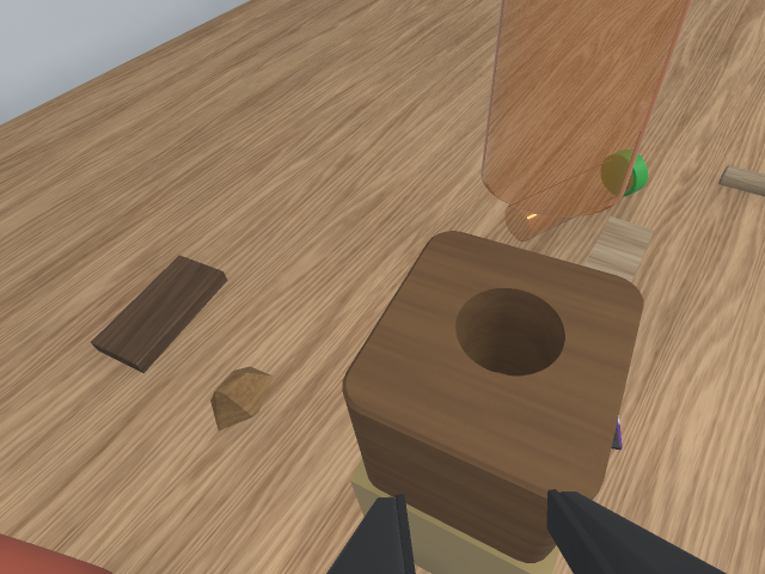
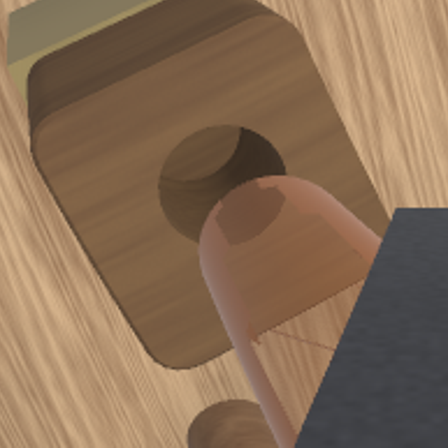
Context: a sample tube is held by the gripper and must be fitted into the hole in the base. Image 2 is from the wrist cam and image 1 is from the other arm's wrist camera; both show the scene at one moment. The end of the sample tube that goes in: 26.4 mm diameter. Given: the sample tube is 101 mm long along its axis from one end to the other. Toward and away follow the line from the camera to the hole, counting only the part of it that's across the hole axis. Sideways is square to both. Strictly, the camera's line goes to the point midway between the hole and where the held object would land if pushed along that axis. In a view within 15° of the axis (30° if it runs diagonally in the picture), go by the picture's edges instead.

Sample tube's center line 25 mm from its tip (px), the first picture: (581, 42)
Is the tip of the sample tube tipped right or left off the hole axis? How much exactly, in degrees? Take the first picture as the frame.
0°
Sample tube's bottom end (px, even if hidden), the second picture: (276, 248)
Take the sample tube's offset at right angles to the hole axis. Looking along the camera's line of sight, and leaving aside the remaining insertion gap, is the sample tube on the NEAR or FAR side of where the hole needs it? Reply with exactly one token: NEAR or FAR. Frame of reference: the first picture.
FAR
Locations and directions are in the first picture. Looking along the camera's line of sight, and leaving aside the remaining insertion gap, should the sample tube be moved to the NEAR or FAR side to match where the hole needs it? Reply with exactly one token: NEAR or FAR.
NEAR
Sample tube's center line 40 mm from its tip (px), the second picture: (335, 329)
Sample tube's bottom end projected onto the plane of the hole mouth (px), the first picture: (518, 319)
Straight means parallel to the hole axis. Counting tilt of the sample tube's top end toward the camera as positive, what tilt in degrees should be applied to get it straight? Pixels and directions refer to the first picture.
8°
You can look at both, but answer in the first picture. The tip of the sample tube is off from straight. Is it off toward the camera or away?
toward
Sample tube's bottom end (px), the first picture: (549, 182)
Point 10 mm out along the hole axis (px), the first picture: (514, 305)
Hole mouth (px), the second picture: (223, 187)
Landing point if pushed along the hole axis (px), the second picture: (221, 169)
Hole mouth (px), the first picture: (509, 328)
